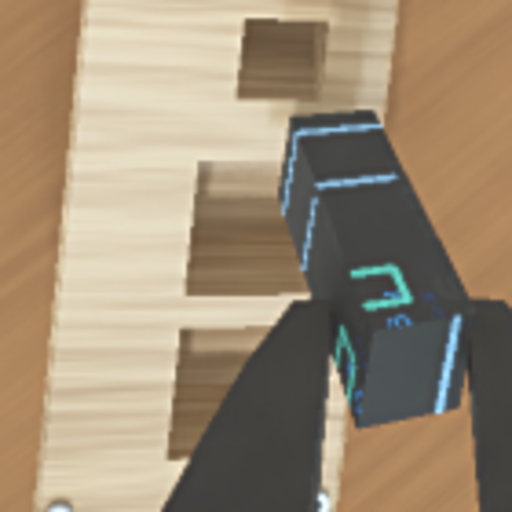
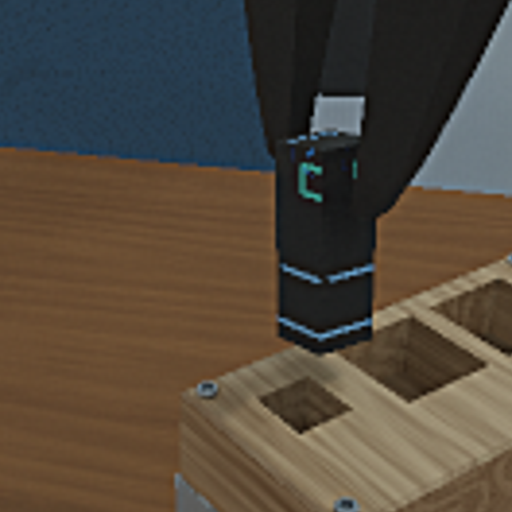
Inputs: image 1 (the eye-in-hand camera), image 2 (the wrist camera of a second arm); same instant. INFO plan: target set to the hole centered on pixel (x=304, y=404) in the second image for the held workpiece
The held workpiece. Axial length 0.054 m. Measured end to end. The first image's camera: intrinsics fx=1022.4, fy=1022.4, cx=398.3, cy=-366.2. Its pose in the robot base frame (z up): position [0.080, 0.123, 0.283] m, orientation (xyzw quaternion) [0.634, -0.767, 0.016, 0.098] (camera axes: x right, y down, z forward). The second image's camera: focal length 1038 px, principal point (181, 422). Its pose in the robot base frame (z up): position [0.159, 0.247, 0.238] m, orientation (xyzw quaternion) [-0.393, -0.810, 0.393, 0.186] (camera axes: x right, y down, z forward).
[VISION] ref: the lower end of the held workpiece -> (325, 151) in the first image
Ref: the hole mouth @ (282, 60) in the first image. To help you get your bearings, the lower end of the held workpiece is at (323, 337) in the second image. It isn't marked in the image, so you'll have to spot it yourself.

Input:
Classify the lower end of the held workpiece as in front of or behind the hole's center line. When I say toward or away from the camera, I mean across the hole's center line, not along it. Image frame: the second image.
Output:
behind
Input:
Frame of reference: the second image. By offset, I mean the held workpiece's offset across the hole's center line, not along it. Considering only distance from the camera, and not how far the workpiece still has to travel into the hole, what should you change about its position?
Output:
Move it closer to the camera
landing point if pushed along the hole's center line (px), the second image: (320, 368)
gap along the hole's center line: 10.5 mm
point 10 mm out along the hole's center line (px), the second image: (306, 374)
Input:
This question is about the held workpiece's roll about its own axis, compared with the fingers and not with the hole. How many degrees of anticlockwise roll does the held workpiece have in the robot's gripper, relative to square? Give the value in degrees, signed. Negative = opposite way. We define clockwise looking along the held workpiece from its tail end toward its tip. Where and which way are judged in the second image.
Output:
-9.8
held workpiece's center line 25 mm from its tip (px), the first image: (362, 239)
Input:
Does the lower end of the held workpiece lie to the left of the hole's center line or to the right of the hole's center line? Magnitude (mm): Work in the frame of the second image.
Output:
right, 3.7 mm
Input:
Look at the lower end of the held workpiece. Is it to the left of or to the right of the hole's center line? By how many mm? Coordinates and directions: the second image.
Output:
right, 3.7 mm
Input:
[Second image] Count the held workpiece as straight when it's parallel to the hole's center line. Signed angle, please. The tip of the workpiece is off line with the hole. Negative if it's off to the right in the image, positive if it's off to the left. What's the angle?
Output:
-4.0°
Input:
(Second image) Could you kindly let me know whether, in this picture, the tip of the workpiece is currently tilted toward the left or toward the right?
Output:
The tip is tilted toward the right.
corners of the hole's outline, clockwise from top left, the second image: (255, 399), (308, 376), (353, 409), (299, 434)
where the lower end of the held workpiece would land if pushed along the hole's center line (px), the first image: (321, 123)
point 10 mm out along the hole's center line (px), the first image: (285, 84)
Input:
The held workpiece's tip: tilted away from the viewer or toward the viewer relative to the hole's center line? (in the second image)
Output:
toward
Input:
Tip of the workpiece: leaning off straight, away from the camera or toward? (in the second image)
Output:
Toward
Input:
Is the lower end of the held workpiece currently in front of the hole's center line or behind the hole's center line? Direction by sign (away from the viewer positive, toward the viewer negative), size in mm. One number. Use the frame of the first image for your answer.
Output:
16.6
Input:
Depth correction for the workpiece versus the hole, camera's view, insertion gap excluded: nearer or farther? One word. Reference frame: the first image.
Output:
nearer
